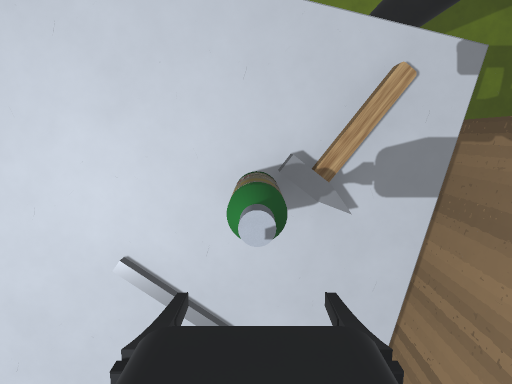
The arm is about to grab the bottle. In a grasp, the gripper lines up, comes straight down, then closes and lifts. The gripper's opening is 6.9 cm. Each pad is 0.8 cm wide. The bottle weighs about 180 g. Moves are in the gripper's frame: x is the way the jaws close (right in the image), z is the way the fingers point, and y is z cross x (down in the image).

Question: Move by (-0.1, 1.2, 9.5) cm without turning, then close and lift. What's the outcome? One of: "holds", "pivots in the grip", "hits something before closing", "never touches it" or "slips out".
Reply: never touches it

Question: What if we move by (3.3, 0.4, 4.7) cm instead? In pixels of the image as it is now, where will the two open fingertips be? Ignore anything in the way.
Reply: (253, 268) and (359, 268)

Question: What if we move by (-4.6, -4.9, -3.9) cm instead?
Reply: (33, 227) and (225, 227)
